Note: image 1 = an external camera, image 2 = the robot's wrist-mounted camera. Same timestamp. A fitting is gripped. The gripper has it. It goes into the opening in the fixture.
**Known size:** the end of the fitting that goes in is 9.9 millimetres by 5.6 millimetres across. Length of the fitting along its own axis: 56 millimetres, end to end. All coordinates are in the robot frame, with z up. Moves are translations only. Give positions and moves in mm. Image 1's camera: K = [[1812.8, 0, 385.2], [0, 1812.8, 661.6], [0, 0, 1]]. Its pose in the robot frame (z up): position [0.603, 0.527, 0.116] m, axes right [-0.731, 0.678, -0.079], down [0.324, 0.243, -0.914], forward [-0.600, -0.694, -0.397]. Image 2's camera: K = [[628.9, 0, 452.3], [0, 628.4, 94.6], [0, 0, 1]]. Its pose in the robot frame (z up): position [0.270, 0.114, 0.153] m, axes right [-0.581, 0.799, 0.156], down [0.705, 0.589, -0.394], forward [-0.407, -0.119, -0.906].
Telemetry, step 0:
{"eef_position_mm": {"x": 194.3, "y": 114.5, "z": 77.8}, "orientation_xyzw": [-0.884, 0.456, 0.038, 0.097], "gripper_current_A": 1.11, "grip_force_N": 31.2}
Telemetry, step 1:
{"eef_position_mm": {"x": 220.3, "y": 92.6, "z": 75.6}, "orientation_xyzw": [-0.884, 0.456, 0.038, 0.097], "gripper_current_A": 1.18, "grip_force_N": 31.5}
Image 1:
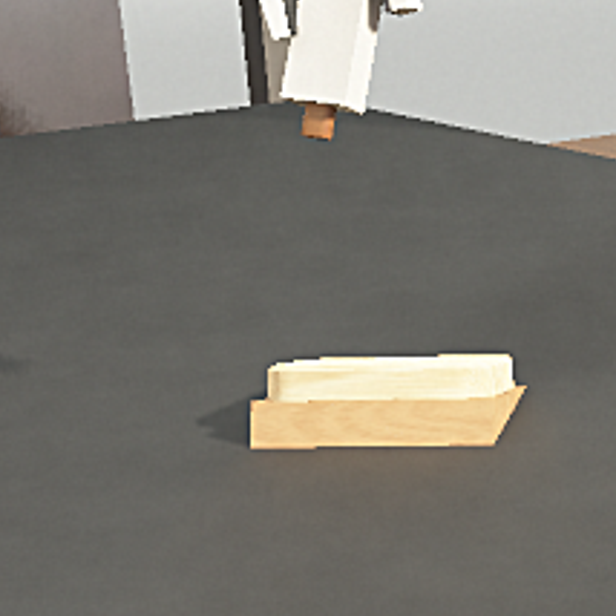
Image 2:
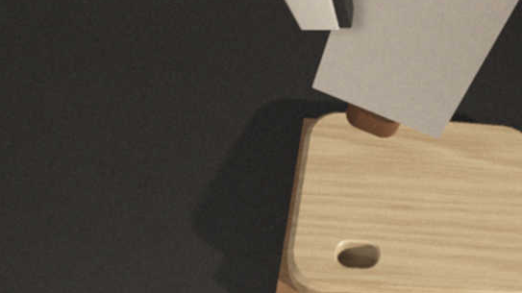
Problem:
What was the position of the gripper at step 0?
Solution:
{"x": 194.3, "y": 114.5, "z": 77.8}
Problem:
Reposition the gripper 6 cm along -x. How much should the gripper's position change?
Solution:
{"x": -60.0, "y": 0.0, "z": 0.0}
